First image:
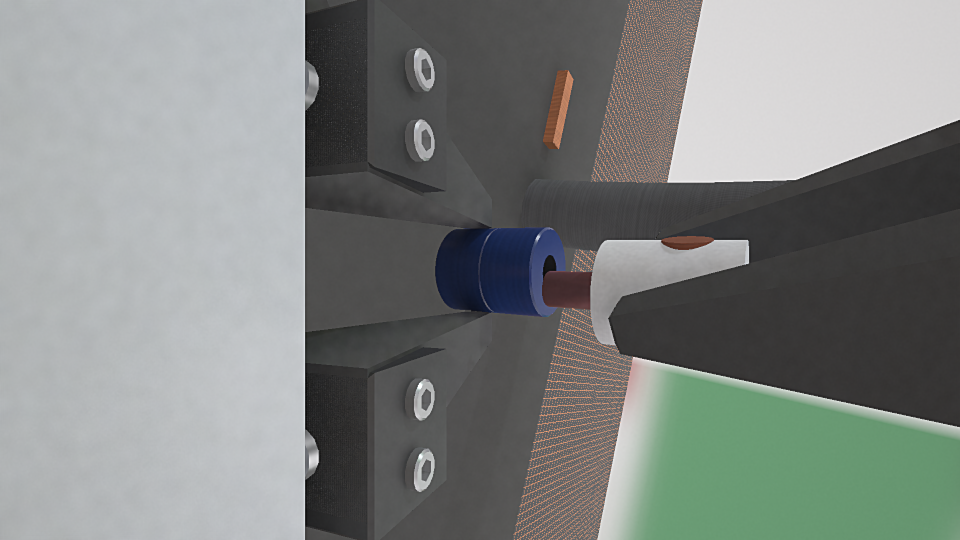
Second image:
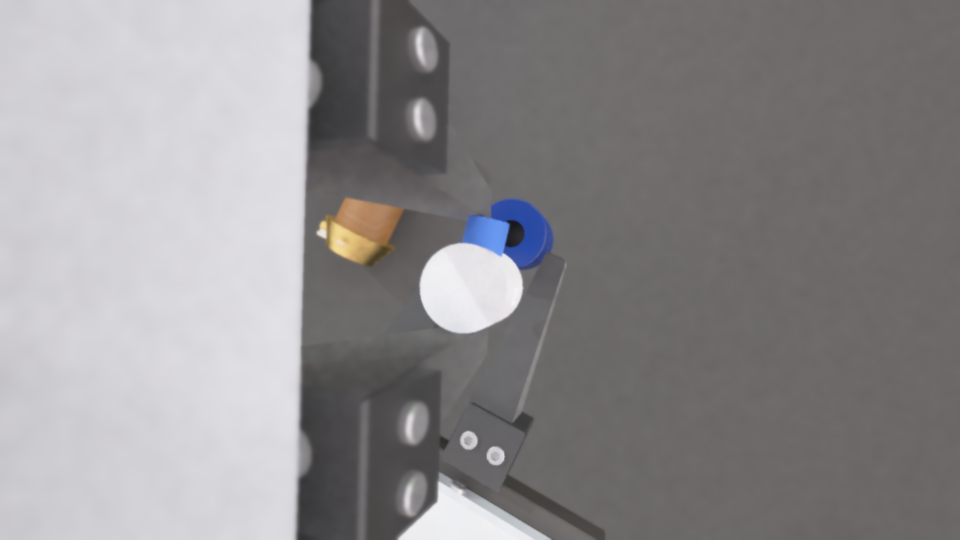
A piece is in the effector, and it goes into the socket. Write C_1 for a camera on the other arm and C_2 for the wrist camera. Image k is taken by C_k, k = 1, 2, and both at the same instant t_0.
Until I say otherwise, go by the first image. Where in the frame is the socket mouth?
(549, 272)
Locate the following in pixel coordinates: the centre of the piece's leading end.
(548, 288)
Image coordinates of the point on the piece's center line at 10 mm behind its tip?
(601, 291)
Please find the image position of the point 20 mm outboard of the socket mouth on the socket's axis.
(644, 275)
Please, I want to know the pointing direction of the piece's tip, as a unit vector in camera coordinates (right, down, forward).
[-0.86, -0.03, 0.52]
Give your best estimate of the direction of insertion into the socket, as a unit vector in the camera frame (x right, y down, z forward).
[-0.86, -0.03, 0.52]
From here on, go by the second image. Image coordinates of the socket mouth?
(510, 233)
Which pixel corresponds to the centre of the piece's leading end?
(494, 285)
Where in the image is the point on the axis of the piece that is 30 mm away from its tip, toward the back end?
(465, 287)
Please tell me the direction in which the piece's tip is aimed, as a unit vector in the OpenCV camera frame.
[0.23, 0.01, 0.97]
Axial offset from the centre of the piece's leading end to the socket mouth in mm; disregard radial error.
6 mm
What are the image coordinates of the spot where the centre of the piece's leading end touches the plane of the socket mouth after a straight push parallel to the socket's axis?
(498, 284)
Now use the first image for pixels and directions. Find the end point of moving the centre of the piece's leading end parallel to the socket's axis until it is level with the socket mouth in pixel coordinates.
(520, 287)
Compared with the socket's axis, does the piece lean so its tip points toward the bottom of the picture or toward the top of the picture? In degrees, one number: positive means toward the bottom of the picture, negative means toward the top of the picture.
0
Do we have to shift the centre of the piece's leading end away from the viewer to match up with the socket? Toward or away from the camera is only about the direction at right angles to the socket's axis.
yes
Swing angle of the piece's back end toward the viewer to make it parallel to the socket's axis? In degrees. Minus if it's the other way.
0
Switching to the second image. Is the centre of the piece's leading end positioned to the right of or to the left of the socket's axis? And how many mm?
left, 3 mm
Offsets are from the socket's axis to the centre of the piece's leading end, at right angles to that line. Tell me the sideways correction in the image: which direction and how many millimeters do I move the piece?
Right, 3 mm
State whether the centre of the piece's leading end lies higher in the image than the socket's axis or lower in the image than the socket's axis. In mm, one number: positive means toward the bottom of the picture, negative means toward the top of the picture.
14
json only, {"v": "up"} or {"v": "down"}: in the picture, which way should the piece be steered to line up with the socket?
{"v": "up"}
